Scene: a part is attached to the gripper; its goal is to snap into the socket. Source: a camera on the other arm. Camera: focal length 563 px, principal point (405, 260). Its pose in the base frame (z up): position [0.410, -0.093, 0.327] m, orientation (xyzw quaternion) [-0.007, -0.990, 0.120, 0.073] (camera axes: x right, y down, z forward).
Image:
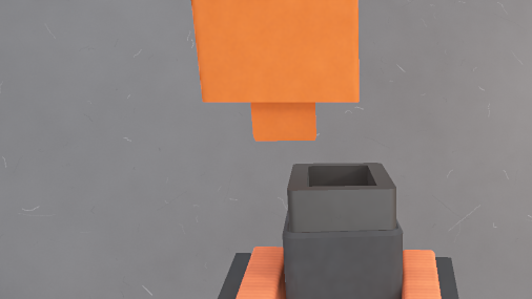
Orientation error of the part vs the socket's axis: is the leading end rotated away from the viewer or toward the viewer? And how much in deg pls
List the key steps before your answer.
If it were straight, the part would be seen about 84° from end-on
It's seen about 81° from end-on
Its rear end leans 84 - 81 = 3° toward the viewer, so its leading end points away from the viewer
Answer: away, 3 deg
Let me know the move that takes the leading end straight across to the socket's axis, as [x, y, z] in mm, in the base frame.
[-11.2, -4.1, -5.5]
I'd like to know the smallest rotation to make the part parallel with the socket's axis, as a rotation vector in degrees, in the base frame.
[3, 0, 0]
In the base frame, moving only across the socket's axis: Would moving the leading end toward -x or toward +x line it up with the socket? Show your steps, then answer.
Move to the right ≈ 11.3 mm, along [-1.00, -0.04, 0.00]
Move away from the viewer ≈ 6.6 mm, along [0.02, -0.55, -0.84]
x: 11.3 × -1.0 + 6.6 × 0.02 = -11.2 mm
Answer: -x
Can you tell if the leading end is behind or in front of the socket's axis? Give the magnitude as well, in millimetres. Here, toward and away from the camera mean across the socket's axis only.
in front, 6.6 mm
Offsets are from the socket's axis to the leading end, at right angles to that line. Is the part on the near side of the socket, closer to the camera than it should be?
Yes
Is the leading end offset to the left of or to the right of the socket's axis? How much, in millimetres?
left, 11.3 mm
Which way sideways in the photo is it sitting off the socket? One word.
left
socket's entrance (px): (339, 174)
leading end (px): (286, 131)
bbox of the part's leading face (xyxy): [255, 123, 315, 141]
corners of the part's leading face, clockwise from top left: (262, 124), (313, 123), (315, 140), (255, 141)
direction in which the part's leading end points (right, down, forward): [-0.02, 0.92, 0.38]
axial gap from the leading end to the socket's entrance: 10.7 mm
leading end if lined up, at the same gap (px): (338, 128)
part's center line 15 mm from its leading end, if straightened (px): (282, 57)
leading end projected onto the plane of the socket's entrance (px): (289, 181)
